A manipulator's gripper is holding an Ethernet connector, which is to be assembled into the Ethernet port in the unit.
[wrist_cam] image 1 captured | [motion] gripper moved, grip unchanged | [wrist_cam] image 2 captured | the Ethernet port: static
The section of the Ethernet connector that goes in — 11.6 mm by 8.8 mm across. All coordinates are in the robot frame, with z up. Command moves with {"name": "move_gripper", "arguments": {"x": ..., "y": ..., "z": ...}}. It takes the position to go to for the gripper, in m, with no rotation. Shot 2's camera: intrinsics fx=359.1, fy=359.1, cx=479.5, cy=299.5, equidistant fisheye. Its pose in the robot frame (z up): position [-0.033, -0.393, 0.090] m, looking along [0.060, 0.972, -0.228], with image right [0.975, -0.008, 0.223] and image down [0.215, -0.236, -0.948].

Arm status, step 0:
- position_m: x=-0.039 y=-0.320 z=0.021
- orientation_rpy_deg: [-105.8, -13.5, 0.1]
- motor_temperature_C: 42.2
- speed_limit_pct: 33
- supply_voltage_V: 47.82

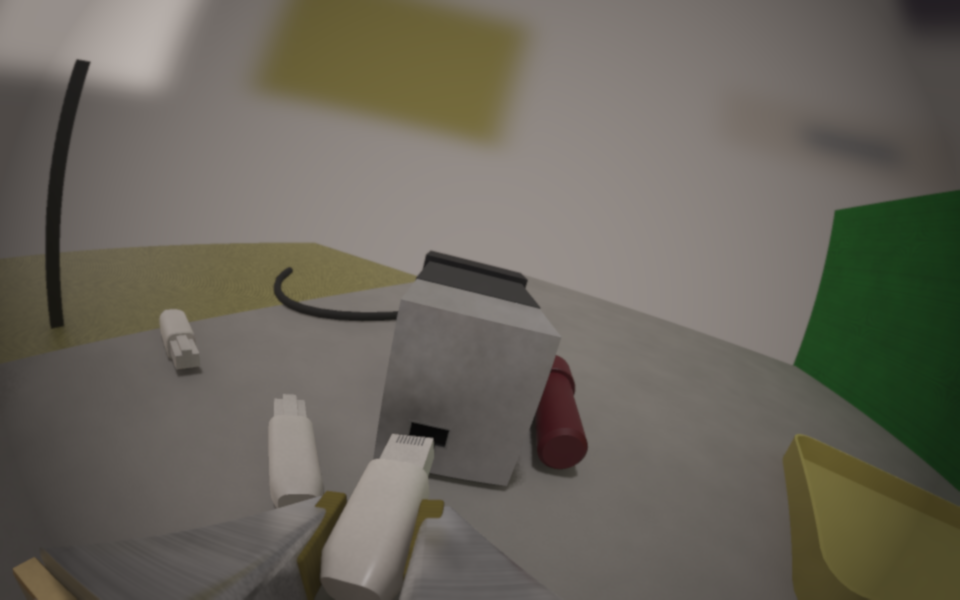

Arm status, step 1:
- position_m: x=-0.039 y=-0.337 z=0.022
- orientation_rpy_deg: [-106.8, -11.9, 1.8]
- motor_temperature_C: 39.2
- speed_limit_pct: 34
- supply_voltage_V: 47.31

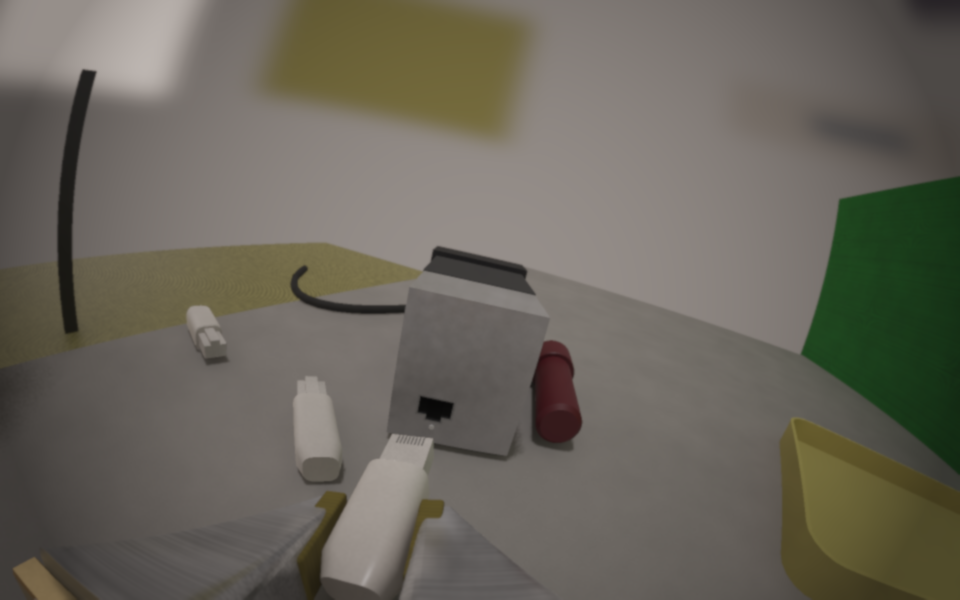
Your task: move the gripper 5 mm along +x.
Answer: {"name": "move_gripper", "arguments": {"x": -0.034, "y": -0.337, "z": 0.022}}
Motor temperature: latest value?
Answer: 39.2 C
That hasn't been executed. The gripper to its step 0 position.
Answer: {"name": "move_gripper", "arguments": {"x": -0.039, "y": -0.320, "z": 0.021}}
